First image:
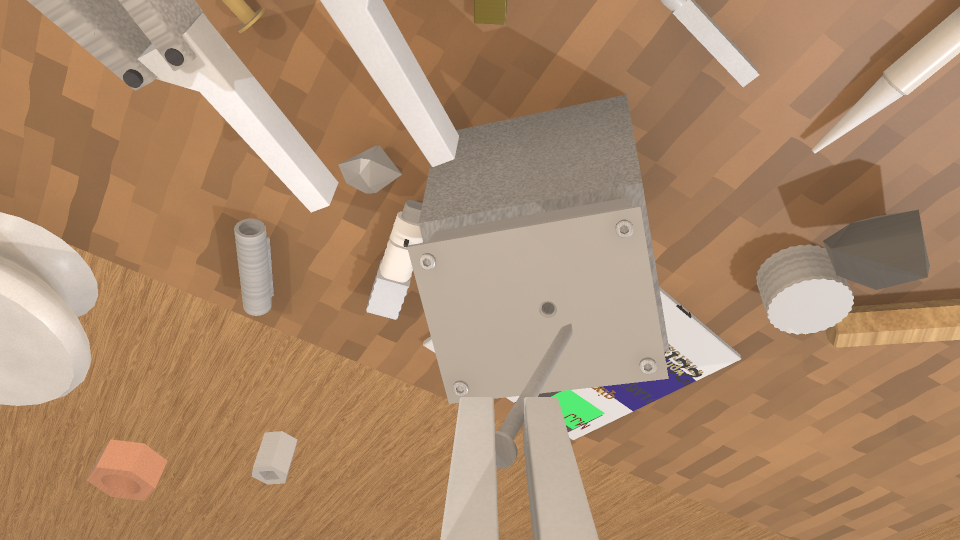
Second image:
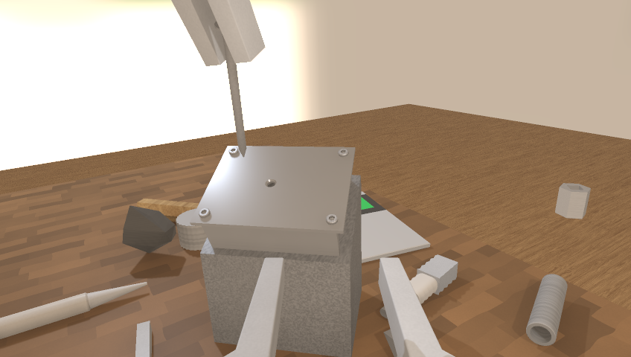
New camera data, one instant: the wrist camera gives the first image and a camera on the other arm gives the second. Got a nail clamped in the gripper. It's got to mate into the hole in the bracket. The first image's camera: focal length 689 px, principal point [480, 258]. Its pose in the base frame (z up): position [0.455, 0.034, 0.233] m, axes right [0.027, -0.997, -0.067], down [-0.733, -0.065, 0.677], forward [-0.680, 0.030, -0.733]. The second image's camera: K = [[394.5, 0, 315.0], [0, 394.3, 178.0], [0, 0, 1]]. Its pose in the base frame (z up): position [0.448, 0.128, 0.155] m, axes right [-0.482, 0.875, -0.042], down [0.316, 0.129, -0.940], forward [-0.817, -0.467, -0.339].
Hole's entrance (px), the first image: [547, 309]
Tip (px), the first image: [570, 324]
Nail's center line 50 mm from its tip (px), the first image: [517, 415]
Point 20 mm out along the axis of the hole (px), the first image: [542, 337]
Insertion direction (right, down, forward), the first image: [0.17, -0.32, 0.93]
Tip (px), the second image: [243, 156]
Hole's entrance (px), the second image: [270, 183]
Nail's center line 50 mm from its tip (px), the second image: [230, 60]
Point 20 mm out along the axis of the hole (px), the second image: [262, 152]
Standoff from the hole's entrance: 19 mm
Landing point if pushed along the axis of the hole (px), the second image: [253, 185]
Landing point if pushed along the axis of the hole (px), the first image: [573, 298]

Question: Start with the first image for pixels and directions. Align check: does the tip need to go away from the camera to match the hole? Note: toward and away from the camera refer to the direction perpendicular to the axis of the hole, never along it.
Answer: Yes

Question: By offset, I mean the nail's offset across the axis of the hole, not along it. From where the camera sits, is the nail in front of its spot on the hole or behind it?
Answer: in front

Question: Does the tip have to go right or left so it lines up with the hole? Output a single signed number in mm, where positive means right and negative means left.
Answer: -7

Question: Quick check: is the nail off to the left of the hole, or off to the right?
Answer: It's off to the right.

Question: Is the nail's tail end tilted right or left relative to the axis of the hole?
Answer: Left
